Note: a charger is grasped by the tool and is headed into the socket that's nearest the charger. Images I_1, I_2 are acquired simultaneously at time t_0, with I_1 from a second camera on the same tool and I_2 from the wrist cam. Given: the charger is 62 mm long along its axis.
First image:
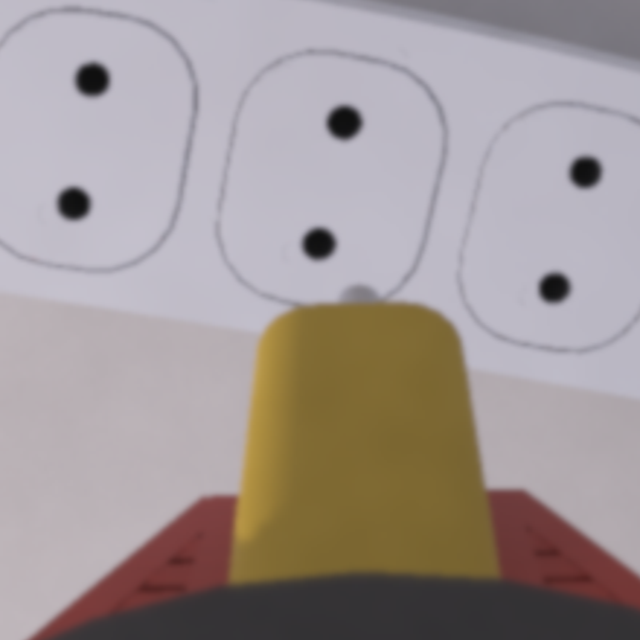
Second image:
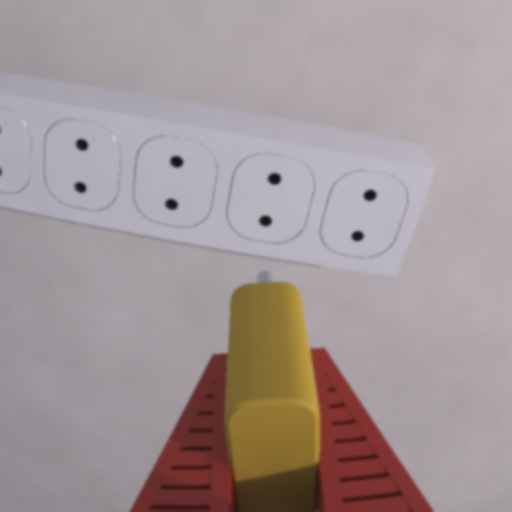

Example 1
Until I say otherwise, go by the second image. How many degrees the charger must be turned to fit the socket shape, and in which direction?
13.4° clockwise

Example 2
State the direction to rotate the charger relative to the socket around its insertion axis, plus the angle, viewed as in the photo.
clockwise, 13.4°

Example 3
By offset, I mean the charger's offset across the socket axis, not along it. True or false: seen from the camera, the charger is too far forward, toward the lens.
True

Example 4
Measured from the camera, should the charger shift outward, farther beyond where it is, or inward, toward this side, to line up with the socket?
Outward

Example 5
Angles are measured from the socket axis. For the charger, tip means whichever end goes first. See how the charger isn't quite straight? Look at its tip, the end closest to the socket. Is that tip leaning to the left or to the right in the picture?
Left

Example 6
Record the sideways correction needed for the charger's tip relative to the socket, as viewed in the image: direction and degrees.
Right, 3.2°

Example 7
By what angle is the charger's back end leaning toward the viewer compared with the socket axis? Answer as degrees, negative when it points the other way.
8.0

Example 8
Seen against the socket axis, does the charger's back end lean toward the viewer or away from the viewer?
toward

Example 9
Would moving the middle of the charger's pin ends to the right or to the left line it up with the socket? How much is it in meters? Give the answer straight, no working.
0.0005 m left

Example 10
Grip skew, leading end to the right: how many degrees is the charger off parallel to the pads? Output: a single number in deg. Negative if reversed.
0.0

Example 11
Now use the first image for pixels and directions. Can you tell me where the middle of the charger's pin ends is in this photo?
(361, 386)

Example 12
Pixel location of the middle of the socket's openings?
(331, 184)

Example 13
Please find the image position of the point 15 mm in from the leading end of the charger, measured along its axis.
(362, 469)

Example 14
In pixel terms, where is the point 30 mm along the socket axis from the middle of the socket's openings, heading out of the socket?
(344, 238)

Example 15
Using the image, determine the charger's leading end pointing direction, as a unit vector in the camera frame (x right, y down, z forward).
[-0.02, -0.57, 0.82]

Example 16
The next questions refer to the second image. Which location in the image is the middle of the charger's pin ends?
(266, 306)

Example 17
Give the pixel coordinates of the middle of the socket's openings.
(270, 200)

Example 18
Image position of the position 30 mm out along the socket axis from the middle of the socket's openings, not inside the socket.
(267, 244)

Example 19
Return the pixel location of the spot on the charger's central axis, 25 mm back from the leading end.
(269, 360)

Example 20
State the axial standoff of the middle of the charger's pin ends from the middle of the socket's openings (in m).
0.0678

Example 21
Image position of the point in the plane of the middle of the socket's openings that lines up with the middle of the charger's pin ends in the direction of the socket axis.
(271, 189)

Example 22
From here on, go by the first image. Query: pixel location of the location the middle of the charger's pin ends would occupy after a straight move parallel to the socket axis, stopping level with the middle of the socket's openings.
(326, 214)
